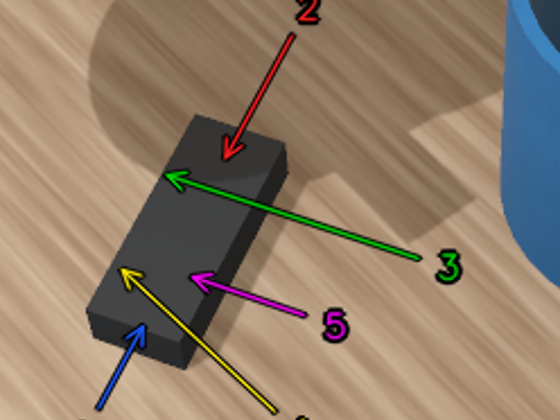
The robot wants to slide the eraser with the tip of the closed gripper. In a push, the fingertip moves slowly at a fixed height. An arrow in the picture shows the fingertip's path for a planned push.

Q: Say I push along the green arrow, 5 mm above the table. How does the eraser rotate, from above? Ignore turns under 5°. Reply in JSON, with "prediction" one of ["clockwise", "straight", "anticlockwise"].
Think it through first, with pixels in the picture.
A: The push goes from (418, 258) to (167, 175).
In the picture, it goes mostly left.
The center of mass is at (190, 239).
The push's line passes above the center of mass.
Pushing left, above the center of mass, turns it counterclockwise.
Answer: {"prediction": "anticlockwise"}
